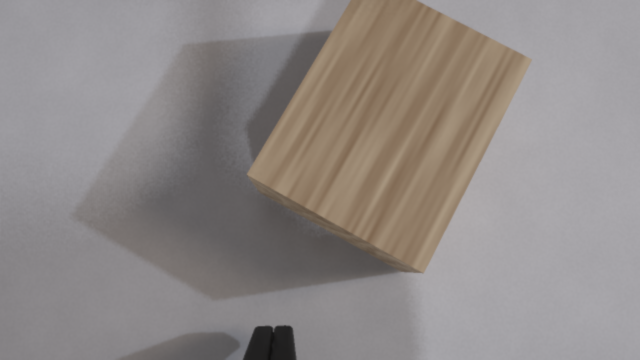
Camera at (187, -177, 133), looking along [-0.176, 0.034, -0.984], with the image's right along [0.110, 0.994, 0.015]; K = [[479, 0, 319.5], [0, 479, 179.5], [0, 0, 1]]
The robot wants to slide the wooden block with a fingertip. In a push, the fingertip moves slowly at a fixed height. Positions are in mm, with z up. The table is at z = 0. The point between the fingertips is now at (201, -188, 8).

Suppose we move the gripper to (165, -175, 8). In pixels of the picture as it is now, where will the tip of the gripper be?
(309, 183)

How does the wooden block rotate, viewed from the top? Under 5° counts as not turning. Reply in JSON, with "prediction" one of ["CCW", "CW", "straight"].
{"prediction": "CW"}
